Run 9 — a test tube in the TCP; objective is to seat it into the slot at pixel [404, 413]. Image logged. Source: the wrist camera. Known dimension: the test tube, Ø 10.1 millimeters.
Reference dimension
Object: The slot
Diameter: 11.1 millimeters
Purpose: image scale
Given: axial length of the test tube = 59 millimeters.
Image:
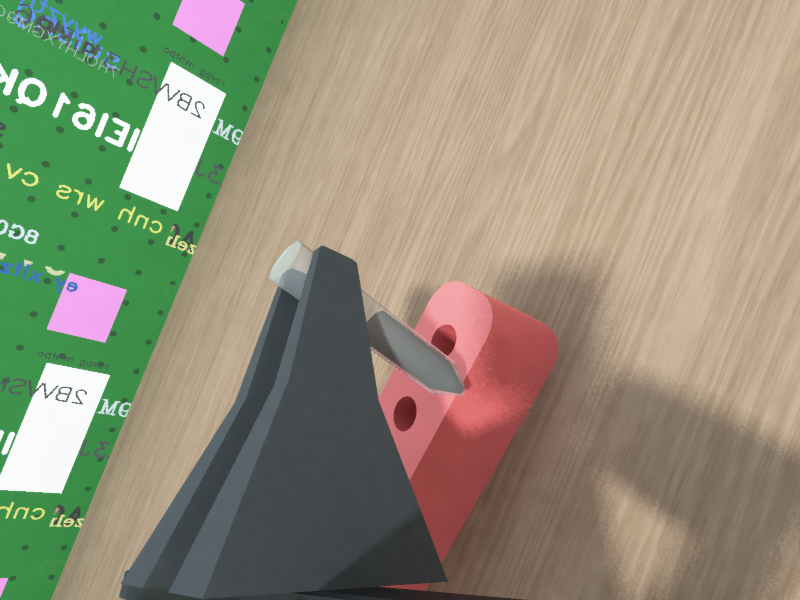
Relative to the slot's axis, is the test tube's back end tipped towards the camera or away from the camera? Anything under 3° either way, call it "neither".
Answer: neither
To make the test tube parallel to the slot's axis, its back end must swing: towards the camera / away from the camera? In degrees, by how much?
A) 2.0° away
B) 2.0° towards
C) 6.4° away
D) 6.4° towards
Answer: B
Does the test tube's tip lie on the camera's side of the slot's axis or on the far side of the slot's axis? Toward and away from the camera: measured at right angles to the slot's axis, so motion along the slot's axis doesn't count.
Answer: Camera's side
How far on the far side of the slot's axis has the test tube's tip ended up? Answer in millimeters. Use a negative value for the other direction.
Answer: -28.3
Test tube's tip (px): (462, 391)
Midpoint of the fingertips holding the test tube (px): (319, 265)
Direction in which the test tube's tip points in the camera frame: [0.68, 0.55, 0.48]
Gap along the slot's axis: 6.1 mm
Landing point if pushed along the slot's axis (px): (477, 396)
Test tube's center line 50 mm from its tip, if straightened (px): (298, 344)
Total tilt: 15.5°
